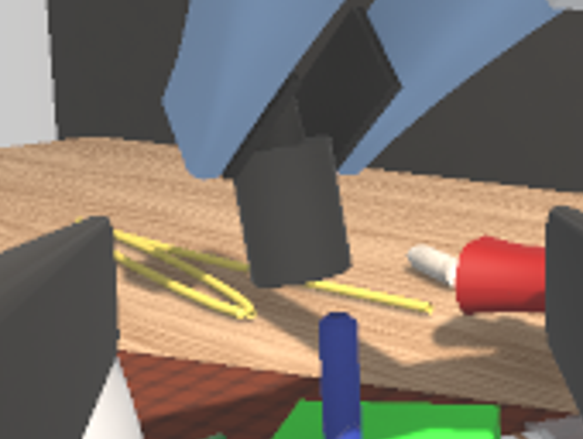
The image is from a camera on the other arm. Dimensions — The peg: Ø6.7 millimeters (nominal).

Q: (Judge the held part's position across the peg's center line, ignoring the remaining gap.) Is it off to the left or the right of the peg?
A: left

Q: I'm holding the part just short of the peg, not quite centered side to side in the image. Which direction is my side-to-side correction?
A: Rightward.

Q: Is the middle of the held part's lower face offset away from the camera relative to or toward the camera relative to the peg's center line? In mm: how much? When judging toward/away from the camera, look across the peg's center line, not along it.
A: Can't tell exactly from this view: somewhere between 3.0 mm toward and 7.0 mm away. I'd look again from closer, or from another side.

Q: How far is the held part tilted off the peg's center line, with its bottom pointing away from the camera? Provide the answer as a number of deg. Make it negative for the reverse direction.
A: -3

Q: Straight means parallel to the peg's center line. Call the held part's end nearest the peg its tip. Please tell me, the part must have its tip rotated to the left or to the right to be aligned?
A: To the left.

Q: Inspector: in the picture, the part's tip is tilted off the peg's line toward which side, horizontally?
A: Right

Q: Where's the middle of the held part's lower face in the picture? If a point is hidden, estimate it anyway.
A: (302, 275)

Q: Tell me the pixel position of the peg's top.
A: (337, 315)

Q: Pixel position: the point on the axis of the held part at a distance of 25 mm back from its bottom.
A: (276, 132)

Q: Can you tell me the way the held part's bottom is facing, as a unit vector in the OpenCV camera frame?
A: [0.17, 0.98, 0.10]

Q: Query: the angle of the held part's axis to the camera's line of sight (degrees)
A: 80°

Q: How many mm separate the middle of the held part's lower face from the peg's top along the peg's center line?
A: 6.0 mm
